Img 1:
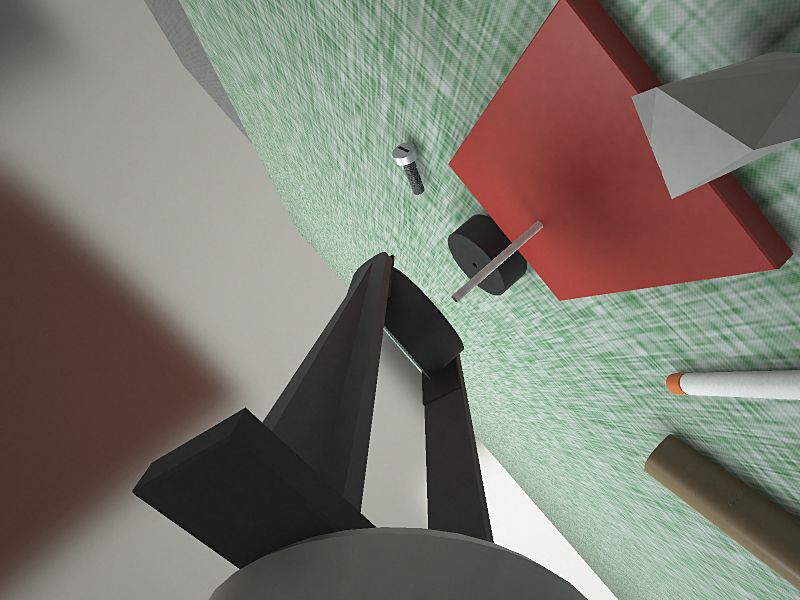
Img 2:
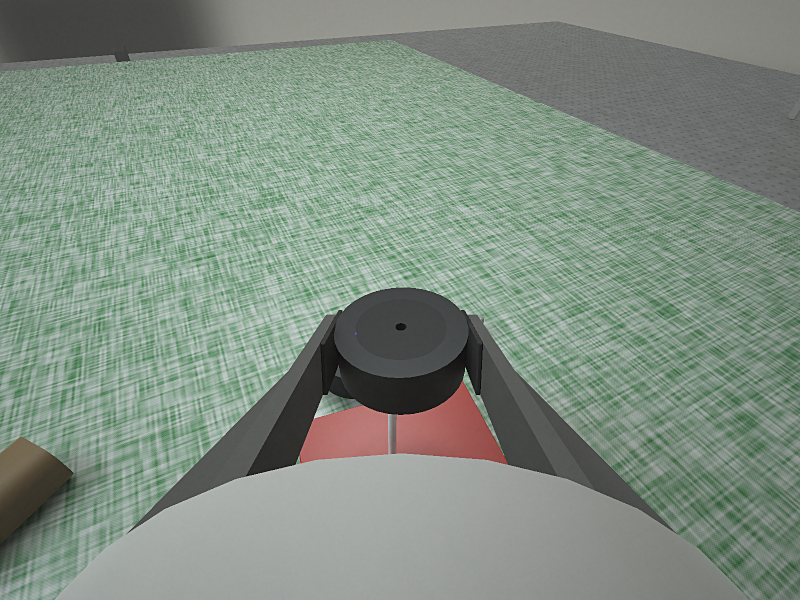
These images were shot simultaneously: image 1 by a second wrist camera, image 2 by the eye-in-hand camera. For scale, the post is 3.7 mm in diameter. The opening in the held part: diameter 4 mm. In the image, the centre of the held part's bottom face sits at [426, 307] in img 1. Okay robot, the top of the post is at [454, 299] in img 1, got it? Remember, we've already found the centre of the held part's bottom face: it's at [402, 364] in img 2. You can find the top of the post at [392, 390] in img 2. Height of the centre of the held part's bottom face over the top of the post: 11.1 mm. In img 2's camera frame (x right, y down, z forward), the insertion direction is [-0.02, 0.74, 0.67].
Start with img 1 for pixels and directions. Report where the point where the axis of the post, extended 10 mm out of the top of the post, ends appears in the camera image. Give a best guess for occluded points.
[437, 314]

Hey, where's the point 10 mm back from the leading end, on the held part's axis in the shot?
[409, 323]

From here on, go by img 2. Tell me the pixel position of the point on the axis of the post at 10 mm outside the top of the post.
[392, 374]

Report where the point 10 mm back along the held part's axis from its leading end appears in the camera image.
[401, 345]

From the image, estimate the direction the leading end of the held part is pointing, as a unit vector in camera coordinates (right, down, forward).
[0.03, 0.79, 0.62]

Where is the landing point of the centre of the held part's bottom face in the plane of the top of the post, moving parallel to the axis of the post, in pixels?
[401, 382]

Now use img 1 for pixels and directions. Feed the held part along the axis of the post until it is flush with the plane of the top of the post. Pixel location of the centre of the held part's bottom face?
[445, 291]

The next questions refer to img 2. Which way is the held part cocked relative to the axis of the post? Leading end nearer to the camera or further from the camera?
nearer

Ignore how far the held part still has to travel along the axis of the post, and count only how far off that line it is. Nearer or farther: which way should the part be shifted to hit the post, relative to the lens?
Nearer

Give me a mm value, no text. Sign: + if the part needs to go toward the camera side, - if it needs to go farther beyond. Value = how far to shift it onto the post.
3.9

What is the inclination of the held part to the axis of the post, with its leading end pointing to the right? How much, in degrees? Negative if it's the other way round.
2.6

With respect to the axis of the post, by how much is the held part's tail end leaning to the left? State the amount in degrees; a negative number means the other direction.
2.6

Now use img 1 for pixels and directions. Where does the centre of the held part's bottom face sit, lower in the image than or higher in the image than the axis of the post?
higher

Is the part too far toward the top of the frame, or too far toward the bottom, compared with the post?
Too far toward the top
